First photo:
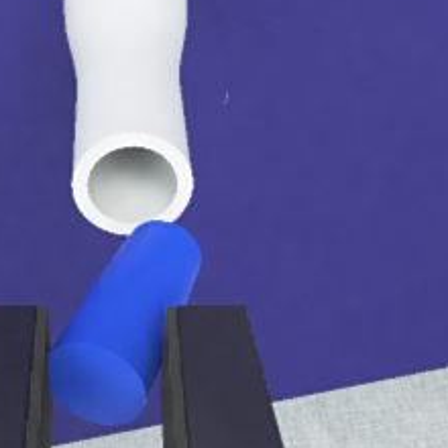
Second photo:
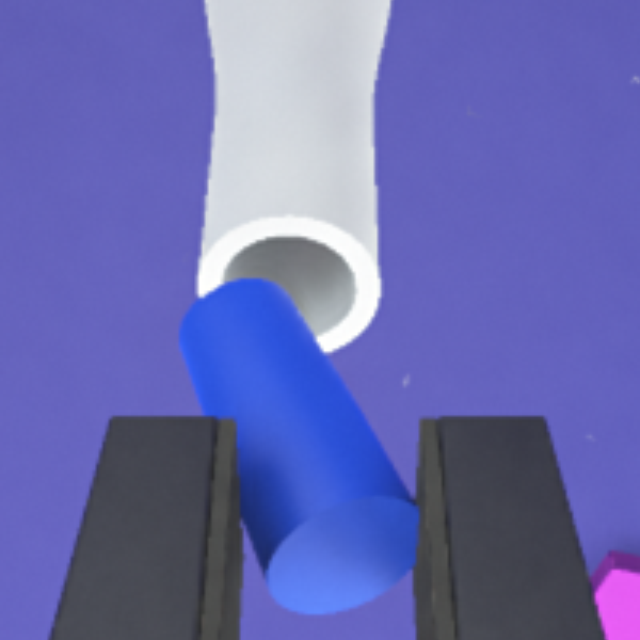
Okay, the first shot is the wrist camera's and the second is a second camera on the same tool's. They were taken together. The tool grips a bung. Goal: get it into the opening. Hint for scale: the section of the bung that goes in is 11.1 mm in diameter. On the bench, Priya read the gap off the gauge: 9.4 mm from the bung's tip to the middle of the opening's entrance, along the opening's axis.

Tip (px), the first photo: [163, 252]
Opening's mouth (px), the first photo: [132, 186]
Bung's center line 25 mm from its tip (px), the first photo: [94, 383]
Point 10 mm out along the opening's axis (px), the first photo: [134, 230]
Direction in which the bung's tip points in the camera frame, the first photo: [0.34, -0.61, 0.72]
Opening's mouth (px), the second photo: [288, 290]
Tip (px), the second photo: [237, 326]
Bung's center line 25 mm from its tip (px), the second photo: [346, 554]
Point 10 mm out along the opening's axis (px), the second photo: [286, 368]
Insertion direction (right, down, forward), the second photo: [0.00, -0.71, 0.70]
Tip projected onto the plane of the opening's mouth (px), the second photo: [242, 254]
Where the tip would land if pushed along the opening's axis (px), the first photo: [160, 210]
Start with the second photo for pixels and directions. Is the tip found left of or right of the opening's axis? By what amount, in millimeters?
Left, 4.1 mm
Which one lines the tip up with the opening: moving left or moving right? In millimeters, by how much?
Right, 4.1 mm
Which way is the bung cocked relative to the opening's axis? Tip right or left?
Left
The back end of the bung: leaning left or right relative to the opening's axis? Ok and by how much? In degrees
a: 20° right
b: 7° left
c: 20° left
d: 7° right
a
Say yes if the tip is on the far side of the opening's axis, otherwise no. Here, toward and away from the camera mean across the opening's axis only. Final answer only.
No
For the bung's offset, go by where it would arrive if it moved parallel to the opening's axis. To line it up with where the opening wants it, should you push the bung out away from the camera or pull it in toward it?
Push out
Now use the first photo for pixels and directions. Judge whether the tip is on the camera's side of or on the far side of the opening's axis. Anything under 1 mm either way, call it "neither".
Far side
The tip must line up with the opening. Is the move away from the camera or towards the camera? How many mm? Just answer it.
Towards, 4.2 mm
